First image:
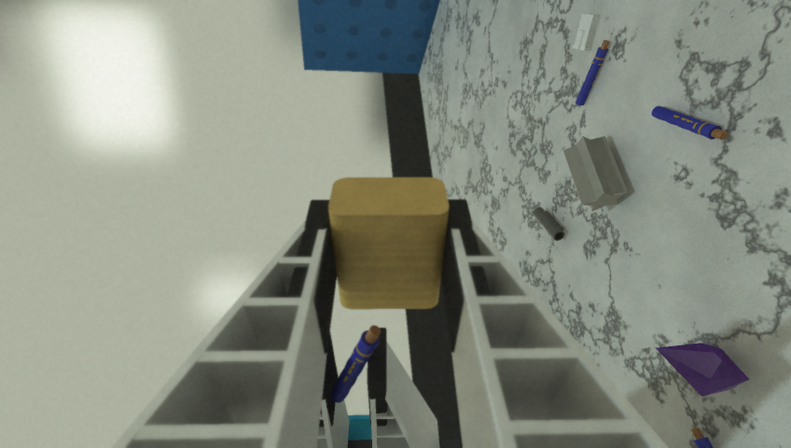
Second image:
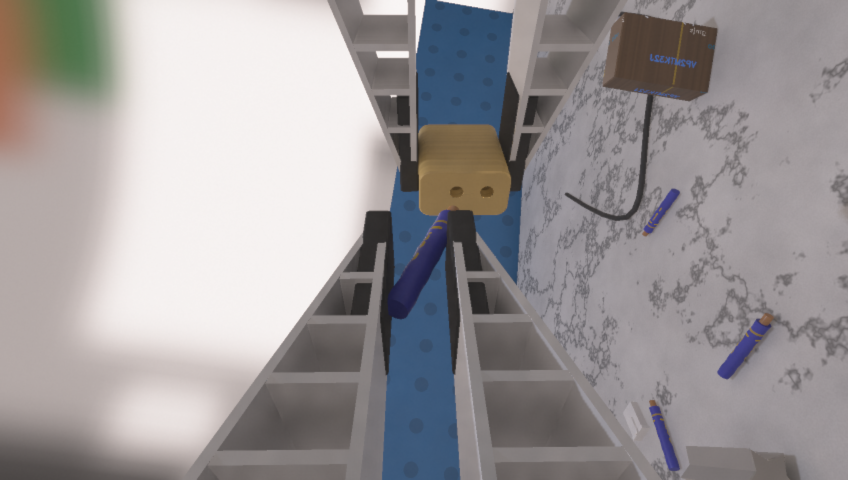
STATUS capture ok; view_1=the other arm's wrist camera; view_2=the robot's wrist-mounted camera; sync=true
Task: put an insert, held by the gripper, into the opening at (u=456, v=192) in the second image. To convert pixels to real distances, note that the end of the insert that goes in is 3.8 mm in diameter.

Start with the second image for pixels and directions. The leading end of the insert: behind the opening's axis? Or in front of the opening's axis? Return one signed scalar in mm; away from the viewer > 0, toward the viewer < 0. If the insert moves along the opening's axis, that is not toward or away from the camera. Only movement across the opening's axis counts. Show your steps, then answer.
The second image: tip at (453, 210), opening at (456, 192)
The first image: tip at (375, 329), opening at (381, 290)
Let g be the gap along the axis, d the offset away from the second image's camera, and s the offset to the right in the second image
s ≈ -1.5 mm
In the second image it looks 5.2 mm out along the axis: 0.55 g + 0.84 d + 0.01 s = 5.2
In the first image it looks 12.4 mm out along the axis: 0.67 g - 0.73 d + 0.13 s = 12.4
Solving: g = 14.9 mm, d = -3.6 mm
Final answer: -3.6

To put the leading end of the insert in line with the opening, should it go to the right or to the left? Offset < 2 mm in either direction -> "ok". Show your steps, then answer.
Tip at (453, 210), opening at (456, 192)
Gap along the axis ≈ 14.9 mm
Pushed straight in, it lands at (450, 183)
Its miss has a component of 4.7 px to the left
Scale that way ≈ 3.13 px/mm
Offset = 4.7 / 3.13 = 1.5 mm
Final answer: ok

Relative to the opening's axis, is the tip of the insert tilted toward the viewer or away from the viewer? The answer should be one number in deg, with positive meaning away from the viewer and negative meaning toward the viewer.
+5

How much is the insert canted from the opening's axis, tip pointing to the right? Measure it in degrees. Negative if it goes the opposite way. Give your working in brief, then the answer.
Tip at (453, 210)
30 mm back along its center line: (415, 275)
If it were straight, that would be at (462, 284)
The difference has a component of 45.4 px to the left
At about 4.2 px/mm, that's 45.4 / 4.2 = 10.8 mm
Its rear end leans asin(10.8 / 30) = 21° that way, so its tip points to the right
Final answer: +21
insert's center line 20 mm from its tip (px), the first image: (355, 364)
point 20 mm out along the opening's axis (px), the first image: (381, 331)
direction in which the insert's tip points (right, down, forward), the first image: [0.37, -0.74, -0.55]
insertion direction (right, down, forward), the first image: [0.01, -0.78, -0.63]
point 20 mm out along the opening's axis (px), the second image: (461, 230)
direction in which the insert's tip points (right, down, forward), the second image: [0.36, -0.58, 0.74]
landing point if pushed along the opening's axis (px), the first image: (374, 299)

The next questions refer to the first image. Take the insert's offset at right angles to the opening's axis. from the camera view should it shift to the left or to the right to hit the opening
to the right

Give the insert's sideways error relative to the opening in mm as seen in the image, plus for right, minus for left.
-2.2 mm
